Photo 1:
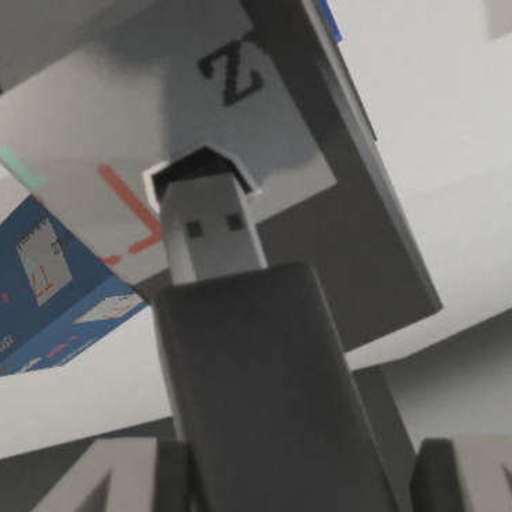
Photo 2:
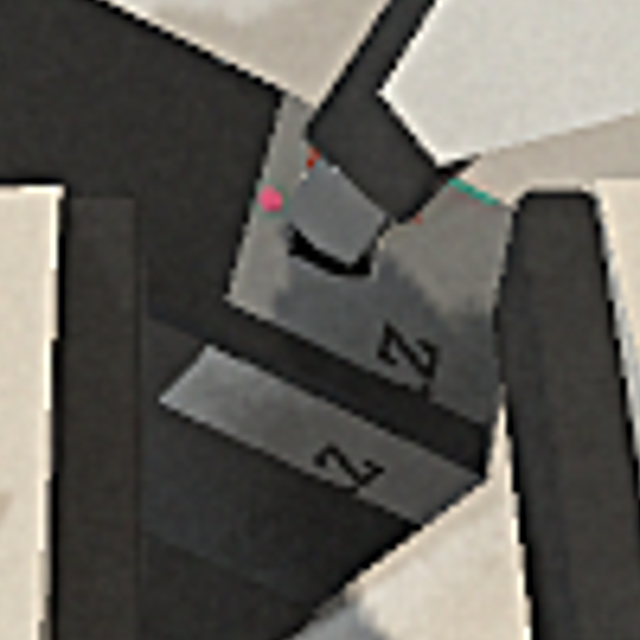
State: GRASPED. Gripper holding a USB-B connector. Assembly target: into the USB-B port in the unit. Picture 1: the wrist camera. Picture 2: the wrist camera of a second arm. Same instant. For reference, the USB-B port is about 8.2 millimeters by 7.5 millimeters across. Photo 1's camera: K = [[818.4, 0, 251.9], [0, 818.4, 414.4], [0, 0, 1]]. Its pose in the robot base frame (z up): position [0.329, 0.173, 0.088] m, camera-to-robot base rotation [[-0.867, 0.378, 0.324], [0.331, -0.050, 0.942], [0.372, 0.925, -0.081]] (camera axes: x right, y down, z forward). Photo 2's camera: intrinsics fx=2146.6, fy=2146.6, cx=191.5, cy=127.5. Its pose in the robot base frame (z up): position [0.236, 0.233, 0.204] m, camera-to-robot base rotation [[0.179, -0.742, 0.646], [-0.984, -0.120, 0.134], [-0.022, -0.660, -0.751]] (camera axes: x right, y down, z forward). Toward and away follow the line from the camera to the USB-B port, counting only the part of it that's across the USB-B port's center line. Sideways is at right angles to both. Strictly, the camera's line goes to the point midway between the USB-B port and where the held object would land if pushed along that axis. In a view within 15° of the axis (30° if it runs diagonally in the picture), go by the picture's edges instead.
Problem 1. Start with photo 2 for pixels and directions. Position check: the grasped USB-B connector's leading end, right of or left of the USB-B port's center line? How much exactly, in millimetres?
left, 0.8 mm

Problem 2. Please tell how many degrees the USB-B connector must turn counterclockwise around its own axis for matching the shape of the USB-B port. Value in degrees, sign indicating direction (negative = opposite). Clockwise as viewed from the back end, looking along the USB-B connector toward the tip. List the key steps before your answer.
Across its tip, its midline runs from [306, 190] to [369, 248]
Matched to the USB-B port, that would run from [298, 203] to [376, 235]
So it's rolled about 26° clockwise
Answer: +26

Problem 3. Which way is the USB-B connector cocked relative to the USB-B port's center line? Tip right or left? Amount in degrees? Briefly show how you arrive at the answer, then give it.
Tip at [337, 219]
10 mm back along its center line: [384, 154]
If it were straight, that would be at [395, 159]
The difference has a component of 11.3 px left
At about 12.36 px/mm, that's 11.3 / 12.36 = 0.9 mm
Its back end leans asin(0.9 / 10) = 5° that way, so its tip points right
Answer: right, 5°
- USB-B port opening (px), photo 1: [197, 185]
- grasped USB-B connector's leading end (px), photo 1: [201, 203]
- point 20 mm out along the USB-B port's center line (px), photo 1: [239, 359]
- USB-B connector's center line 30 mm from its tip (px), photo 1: [286, 500]
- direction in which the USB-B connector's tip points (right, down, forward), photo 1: [-0.25, -0.87, 0.42]
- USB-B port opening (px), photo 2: [336, 234]
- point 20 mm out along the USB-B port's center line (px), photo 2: [456, 112]
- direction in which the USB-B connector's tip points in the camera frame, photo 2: [-0.33, 0.56, 0.76]
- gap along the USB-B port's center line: 1.5 mm
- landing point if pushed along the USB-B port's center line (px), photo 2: [329, 228]
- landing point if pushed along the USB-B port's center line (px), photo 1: [198, 192]
